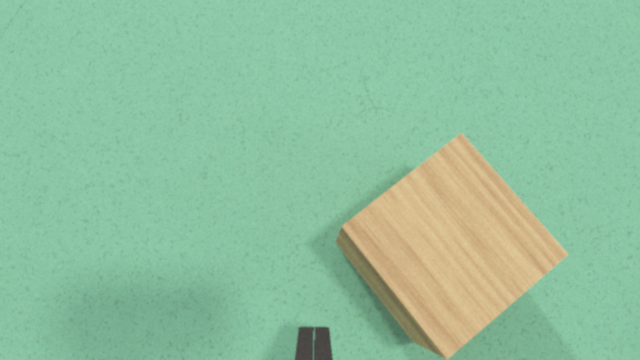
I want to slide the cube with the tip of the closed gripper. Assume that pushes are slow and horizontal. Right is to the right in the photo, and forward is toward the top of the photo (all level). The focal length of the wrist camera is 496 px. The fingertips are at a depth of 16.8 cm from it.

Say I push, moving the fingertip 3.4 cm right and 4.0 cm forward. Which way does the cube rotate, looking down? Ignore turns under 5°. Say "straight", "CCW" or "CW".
CW
